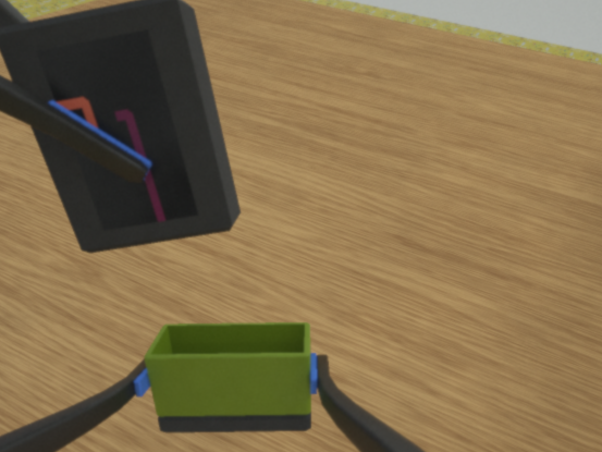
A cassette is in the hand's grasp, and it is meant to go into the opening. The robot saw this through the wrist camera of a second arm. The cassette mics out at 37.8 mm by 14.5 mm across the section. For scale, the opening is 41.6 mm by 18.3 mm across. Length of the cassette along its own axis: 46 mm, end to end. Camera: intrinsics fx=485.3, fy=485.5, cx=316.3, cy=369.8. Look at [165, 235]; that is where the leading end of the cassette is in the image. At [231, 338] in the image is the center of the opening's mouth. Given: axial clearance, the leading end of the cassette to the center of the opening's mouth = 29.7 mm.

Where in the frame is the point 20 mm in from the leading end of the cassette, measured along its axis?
[139, 150]
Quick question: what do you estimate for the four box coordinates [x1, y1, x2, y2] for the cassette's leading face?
[90, 219, 236, 253]
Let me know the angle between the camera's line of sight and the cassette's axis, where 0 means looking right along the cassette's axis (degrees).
78
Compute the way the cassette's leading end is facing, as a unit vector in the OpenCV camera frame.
[0.15, 0.85, 0.50]
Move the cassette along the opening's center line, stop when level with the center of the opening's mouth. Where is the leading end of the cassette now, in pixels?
[183, 340]
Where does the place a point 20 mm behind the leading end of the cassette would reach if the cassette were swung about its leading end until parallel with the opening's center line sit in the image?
[151, 149]
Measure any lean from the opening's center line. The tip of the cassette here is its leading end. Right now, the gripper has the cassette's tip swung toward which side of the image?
Right
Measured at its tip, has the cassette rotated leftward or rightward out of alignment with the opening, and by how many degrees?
Rightward, 8°
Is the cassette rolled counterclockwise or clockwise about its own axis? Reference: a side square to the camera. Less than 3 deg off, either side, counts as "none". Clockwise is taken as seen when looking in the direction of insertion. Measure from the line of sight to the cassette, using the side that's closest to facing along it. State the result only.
Clockwise
